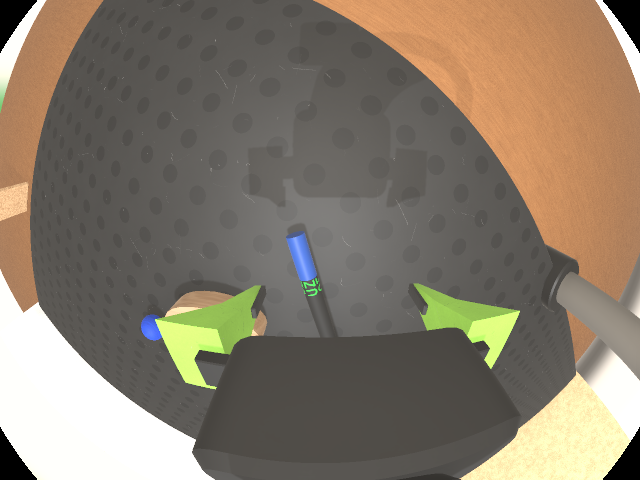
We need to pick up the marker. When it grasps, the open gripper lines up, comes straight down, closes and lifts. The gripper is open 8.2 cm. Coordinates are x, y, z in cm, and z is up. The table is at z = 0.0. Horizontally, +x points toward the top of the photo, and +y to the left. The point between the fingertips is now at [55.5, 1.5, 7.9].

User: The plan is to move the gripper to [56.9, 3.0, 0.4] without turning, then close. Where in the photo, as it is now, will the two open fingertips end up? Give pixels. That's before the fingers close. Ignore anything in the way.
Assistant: [266, 229] and [363, 229]

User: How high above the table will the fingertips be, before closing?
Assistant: 0.4 cm

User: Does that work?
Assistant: No.
